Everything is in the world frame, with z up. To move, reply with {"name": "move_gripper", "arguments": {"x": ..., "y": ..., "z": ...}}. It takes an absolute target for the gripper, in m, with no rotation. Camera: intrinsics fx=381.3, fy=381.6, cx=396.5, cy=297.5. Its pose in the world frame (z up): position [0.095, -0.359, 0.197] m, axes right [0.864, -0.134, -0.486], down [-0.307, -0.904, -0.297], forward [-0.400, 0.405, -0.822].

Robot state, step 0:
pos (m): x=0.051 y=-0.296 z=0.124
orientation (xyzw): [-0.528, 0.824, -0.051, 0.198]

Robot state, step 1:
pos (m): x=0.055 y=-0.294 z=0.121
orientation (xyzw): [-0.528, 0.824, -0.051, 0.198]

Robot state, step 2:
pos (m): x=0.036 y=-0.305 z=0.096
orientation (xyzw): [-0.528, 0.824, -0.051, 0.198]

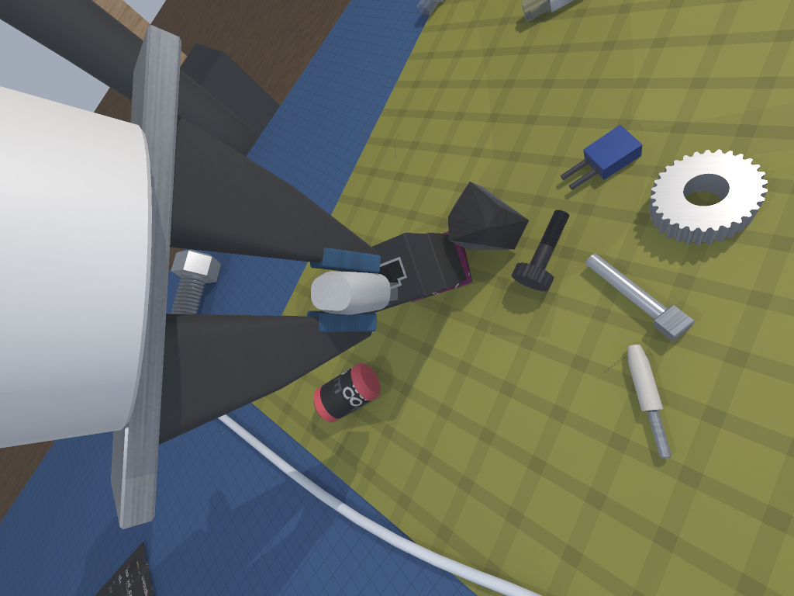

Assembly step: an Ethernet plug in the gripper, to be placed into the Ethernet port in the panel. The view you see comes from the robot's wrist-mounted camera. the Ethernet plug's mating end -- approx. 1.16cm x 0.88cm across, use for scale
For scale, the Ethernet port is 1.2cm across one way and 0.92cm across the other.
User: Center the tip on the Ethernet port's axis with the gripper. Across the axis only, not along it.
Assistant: {"name": "move_gripper", "arguments": {"x": 0.036, "y": -0.299, "z": 0.099}}
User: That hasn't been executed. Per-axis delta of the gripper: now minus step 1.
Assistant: x=-0.019 y=-0.011 z=-0.025
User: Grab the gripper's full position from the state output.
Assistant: x=0.036 y=-0.305 z=0.096
